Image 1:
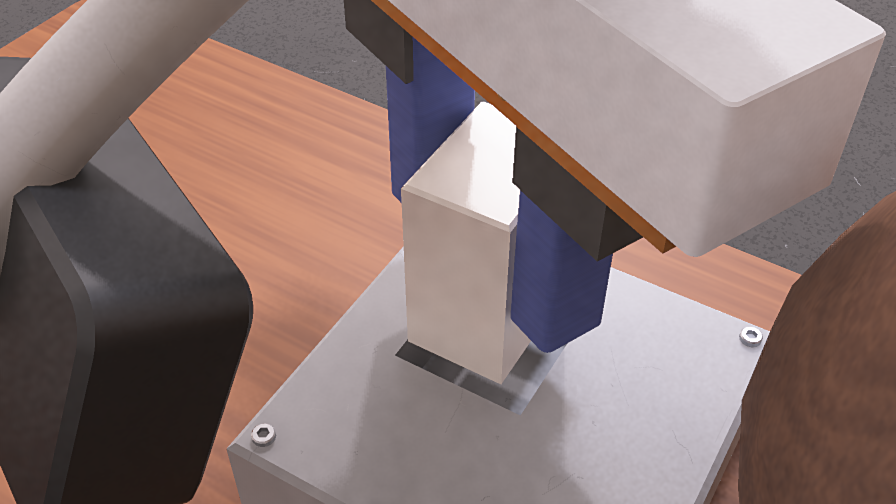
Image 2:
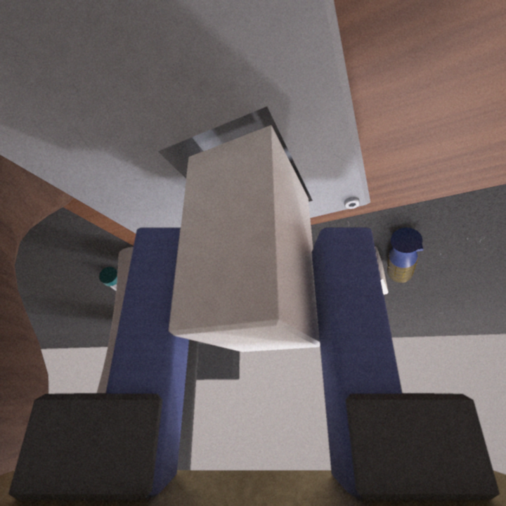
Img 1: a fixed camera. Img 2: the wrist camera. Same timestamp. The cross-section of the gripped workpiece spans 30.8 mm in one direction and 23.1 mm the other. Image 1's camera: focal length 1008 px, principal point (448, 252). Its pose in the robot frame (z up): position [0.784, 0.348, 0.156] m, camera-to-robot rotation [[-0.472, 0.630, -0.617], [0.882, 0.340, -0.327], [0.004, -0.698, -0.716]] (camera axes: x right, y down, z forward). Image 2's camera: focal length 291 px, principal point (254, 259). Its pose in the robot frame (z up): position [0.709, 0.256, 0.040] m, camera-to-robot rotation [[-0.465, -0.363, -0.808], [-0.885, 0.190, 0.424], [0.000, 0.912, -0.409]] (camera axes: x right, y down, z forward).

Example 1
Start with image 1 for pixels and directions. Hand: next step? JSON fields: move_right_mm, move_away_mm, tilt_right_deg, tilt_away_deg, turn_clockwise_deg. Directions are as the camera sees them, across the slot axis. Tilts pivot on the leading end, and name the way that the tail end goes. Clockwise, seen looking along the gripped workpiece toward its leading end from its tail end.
{"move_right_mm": 2.5, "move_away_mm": -1.7, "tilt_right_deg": 0, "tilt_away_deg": 0, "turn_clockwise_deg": 0}
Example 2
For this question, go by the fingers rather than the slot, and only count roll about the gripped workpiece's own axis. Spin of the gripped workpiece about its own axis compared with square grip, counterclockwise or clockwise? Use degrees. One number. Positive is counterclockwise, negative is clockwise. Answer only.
25.3
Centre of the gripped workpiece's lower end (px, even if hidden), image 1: (488, 317)
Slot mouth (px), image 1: (499, 324)
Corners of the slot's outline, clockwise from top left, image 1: (481, 246), (598, 295), (520, 415), (394, 355)
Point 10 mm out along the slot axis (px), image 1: (501, 294)
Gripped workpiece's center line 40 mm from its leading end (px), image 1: (494, 183)
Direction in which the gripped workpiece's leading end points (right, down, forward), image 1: [0.00, 0.70, 0.71]
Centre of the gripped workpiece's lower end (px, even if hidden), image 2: (254, 177)
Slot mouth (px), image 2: (244, 178)
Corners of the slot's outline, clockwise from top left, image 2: (157, 151), (267, 106), (313, 200), (230, 222)
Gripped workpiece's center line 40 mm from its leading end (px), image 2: (255, 314)
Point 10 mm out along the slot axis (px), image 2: (243, 207)
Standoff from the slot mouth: 0.2 mm
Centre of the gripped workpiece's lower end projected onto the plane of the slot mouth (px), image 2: (254, 176)
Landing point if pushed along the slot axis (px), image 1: (488, 318)
